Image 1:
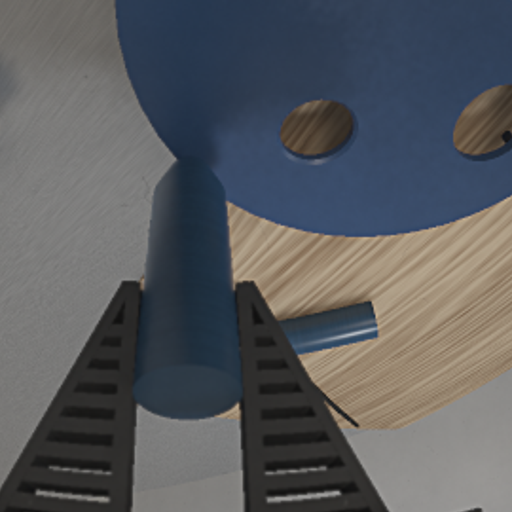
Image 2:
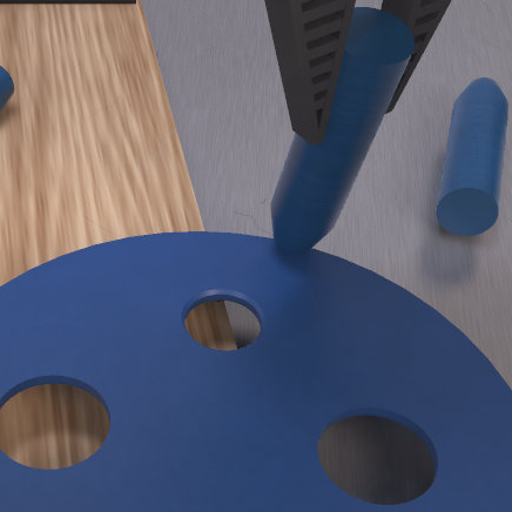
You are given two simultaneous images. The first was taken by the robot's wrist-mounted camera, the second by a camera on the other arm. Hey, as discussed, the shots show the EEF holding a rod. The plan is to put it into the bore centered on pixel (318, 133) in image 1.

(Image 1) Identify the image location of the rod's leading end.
(189,174)

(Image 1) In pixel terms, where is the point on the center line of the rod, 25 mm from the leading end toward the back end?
(189,224)

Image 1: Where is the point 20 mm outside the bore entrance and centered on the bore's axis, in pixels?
(331,178)

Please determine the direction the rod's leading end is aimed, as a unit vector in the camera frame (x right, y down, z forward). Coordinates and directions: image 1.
[0.01, -0.51, 0.86]

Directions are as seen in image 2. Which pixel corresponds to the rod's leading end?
(293,238)

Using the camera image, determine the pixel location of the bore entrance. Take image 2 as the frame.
(223,319)

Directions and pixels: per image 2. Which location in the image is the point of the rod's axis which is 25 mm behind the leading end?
(314,184)

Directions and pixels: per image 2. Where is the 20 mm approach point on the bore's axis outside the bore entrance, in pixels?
(229,271)

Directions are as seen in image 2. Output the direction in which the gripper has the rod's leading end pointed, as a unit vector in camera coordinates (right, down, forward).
[-0.14, 0.48, 0.87]

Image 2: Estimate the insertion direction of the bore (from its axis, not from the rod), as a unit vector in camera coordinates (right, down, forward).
[-0.03, 0.60, 0.80]

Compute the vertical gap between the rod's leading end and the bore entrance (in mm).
3

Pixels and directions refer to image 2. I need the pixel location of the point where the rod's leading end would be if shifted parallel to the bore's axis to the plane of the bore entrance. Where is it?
(292,244)

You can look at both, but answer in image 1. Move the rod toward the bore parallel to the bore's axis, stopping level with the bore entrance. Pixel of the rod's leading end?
(189,168)

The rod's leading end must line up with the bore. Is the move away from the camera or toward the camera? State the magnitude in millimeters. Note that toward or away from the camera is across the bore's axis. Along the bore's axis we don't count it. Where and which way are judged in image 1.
7 mm toward

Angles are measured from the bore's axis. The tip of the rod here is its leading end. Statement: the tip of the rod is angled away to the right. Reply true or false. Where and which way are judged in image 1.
false

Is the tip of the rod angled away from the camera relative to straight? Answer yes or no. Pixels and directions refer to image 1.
yes

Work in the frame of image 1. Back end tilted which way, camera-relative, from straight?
Toward the camera.

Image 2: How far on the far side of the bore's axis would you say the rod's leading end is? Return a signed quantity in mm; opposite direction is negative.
38

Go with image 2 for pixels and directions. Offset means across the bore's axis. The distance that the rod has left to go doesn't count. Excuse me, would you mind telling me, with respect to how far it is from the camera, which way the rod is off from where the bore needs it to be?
Too far from the camera
